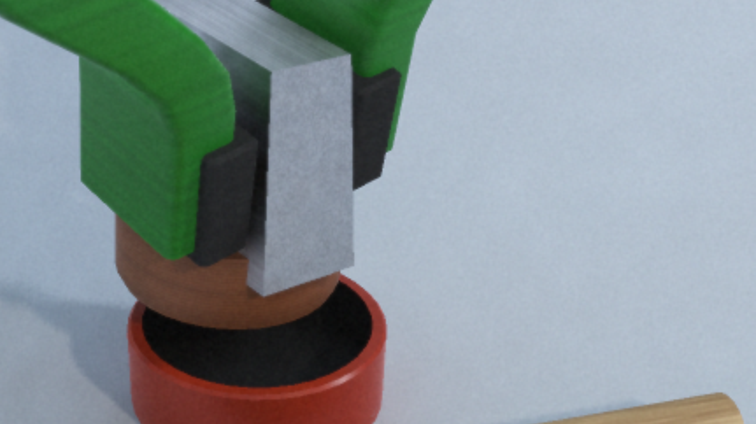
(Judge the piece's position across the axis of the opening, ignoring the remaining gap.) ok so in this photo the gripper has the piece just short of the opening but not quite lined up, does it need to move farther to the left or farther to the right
farther to the right

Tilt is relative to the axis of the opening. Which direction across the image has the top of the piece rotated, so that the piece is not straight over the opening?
Right

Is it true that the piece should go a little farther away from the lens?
No

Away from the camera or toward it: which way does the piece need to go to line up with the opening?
toward

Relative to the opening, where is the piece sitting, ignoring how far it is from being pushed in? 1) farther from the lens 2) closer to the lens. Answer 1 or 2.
1
